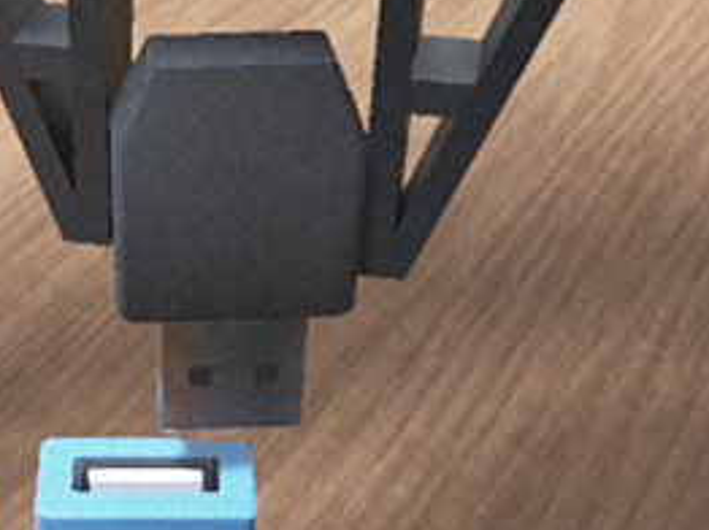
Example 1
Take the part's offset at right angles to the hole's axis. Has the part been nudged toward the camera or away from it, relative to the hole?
Away from it

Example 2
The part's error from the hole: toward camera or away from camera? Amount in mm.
Away from camera, 2 mm.

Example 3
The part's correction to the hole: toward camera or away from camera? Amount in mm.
Toward camera, 2 mm.

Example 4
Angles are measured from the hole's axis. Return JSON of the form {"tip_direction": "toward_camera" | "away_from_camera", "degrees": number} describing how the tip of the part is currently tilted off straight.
{"tip_direction": "away_from_camera", "degrees": 2}

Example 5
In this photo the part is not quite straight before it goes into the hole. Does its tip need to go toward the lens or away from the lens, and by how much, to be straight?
Toward the lens, 2°

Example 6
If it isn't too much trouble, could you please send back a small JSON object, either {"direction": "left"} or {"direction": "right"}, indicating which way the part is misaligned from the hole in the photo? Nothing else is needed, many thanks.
{"direction": "right"}

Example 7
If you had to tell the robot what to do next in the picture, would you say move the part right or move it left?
I'd say move it left.

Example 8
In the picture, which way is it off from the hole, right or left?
right

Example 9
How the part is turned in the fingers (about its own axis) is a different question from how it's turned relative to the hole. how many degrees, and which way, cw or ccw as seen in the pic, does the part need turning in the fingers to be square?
15° cw

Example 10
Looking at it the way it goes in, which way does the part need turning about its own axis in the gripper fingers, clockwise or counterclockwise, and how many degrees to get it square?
15° clockwise
